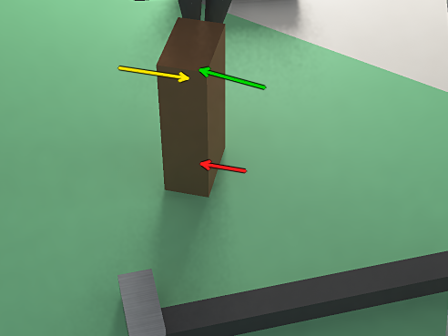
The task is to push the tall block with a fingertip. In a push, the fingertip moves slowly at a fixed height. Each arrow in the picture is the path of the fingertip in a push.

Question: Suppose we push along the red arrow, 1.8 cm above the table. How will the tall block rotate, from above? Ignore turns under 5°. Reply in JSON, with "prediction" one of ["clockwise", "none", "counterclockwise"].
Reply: {"prediction": "clockwise"}
